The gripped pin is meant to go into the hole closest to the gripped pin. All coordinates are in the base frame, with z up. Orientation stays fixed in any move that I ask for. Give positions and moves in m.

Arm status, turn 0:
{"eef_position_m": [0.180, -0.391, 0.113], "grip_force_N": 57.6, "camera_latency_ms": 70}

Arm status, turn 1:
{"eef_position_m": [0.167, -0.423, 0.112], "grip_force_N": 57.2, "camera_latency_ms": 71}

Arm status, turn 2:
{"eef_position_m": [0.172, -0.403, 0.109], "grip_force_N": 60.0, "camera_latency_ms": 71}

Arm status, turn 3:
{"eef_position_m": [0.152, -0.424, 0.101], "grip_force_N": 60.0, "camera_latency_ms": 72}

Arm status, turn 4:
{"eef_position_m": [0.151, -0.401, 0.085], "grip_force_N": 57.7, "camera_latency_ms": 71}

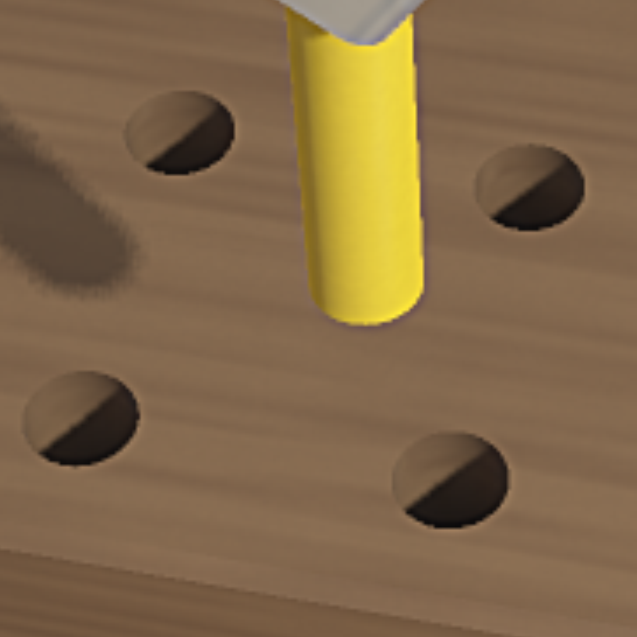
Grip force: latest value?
57.7 N
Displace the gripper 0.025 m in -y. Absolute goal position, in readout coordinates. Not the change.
[0.151, -0.426, 0.085]
